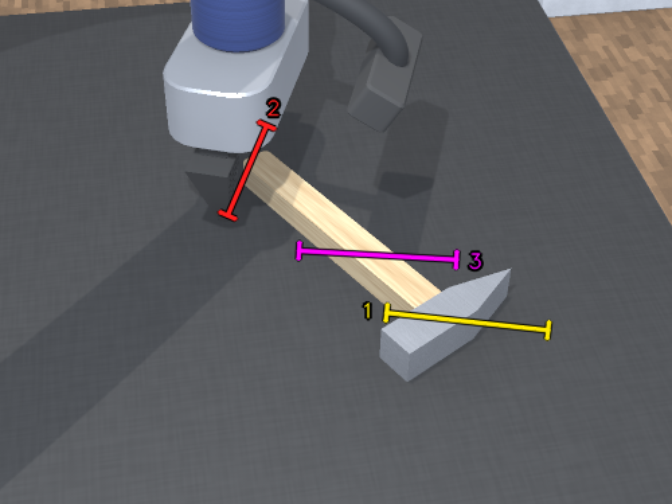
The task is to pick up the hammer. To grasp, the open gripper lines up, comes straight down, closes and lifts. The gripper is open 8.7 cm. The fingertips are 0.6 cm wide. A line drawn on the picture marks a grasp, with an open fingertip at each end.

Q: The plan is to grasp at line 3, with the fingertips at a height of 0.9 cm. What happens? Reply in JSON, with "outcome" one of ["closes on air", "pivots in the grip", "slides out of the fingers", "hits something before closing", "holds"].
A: {"outcome": "pivots in the grip"}
